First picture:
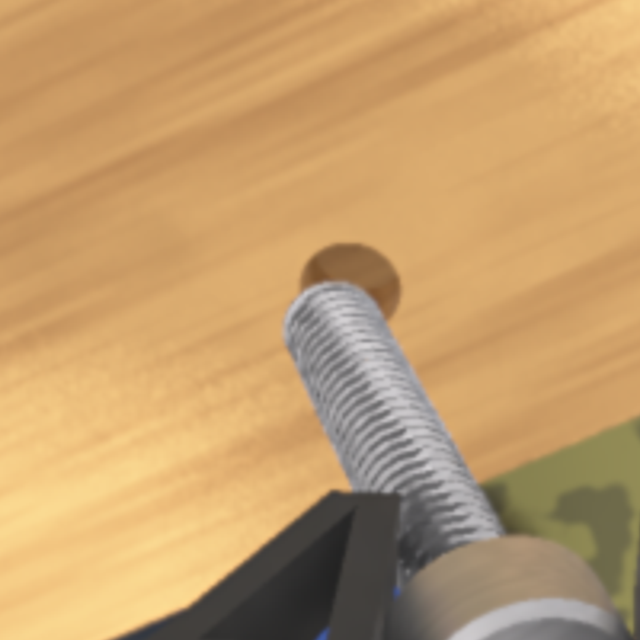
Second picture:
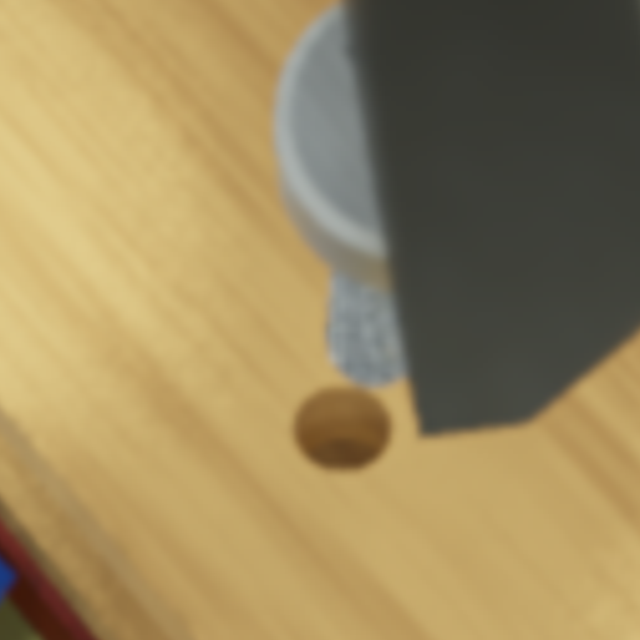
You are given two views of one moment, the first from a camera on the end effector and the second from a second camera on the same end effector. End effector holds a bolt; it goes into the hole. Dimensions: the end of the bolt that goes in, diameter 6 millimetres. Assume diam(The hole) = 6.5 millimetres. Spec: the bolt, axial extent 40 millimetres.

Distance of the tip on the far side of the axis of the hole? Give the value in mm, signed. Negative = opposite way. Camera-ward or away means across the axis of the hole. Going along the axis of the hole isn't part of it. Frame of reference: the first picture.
-2

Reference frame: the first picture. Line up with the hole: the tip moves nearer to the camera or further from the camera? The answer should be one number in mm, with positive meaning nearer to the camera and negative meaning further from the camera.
-2

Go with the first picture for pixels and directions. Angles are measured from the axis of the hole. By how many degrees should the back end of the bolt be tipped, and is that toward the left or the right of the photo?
19°, toward the left.

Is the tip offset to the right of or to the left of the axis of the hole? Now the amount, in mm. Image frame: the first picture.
left, 1 mm
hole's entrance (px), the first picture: [350, 289]
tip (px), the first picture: [330, 323]
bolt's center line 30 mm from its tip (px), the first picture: [469, 593]
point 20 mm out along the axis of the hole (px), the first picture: [311, 438]
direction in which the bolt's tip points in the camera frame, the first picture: [-0.34, -0.42, 0.84]
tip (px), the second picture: [374, 341]
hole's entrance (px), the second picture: [342, 428]
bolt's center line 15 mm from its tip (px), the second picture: [386, 277]
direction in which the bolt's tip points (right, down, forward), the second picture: [-0.06, 0.01, 1.00]
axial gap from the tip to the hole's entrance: 10 mm
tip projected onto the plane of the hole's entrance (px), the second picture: [373, 420]
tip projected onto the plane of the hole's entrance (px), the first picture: [347, 259]
